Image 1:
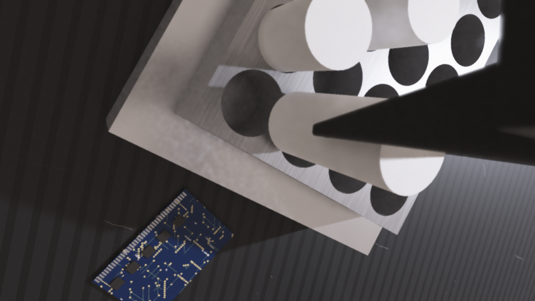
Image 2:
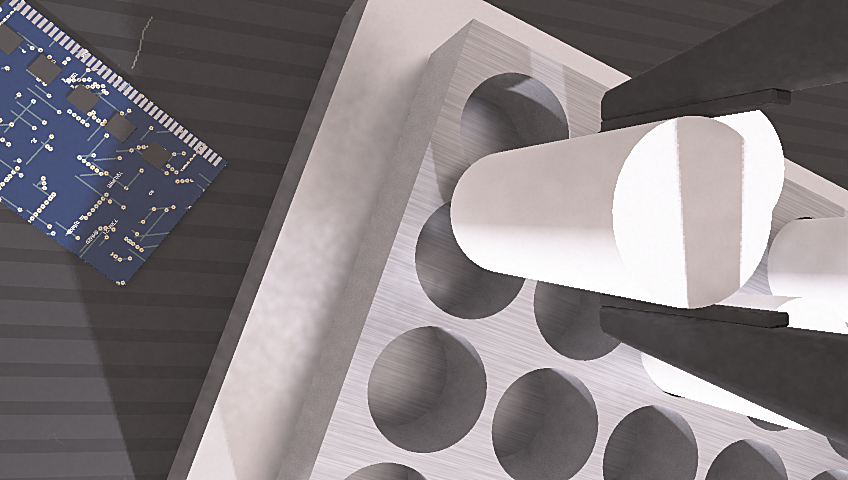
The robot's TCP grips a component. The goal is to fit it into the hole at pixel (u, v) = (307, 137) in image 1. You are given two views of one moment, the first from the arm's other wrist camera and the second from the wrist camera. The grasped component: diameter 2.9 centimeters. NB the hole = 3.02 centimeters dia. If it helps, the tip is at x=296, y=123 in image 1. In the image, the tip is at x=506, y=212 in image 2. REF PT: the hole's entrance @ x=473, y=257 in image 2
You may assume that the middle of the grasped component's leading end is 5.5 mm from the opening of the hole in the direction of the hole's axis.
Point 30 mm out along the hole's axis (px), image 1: x=344, y=148
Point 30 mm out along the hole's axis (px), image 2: x=530, y=258
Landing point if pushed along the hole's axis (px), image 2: x=497, y=213
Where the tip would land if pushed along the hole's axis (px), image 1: x=290, y=121

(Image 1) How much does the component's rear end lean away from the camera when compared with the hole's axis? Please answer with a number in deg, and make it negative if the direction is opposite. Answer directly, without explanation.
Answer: 3

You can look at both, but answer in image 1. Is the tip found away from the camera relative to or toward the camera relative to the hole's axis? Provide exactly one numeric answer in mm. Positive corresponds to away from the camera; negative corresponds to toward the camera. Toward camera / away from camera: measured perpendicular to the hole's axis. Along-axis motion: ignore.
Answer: -11

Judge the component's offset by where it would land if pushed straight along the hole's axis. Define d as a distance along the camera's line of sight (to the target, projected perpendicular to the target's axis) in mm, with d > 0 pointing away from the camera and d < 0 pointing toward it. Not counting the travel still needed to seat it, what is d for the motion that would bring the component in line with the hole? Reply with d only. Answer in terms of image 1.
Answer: 11

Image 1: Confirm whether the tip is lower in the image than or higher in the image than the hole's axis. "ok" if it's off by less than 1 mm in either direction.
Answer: Higher
